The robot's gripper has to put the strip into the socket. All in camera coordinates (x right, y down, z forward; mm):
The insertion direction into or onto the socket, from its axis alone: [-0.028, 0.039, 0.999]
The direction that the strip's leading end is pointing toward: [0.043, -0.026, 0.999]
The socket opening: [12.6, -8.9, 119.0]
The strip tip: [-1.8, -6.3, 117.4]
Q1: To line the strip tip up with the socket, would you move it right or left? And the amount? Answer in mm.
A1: right, 14.4 mm
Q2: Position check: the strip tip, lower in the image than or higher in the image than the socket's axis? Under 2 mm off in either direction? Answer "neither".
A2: lower
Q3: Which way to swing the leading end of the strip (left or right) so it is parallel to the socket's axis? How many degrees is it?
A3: left, 4.1°
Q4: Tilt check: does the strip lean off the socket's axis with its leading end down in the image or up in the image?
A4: up
